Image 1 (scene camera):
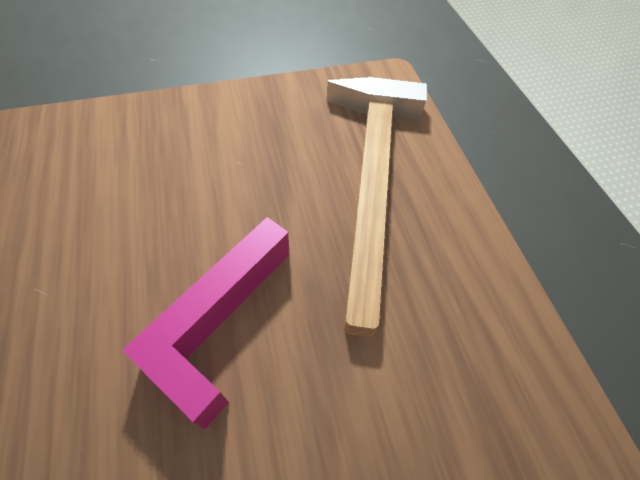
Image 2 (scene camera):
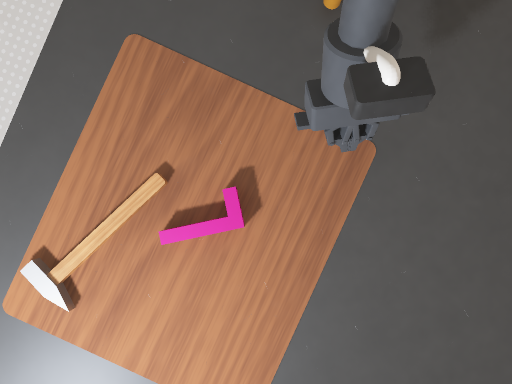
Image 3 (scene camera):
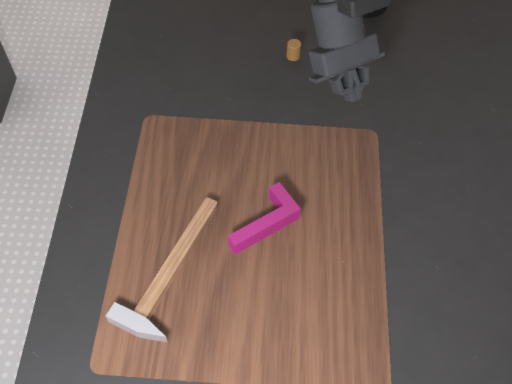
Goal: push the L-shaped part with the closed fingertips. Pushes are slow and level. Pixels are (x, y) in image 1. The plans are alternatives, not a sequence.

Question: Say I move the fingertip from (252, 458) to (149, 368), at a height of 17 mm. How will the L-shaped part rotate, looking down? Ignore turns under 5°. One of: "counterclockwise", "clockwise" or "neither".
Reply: clockwise

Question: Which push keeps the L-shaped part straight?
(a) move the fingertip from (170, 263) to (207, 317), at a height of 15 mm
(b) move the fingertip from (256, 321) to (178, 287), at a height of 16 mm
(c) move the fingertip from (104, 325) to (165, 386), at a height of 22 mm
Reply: (a)
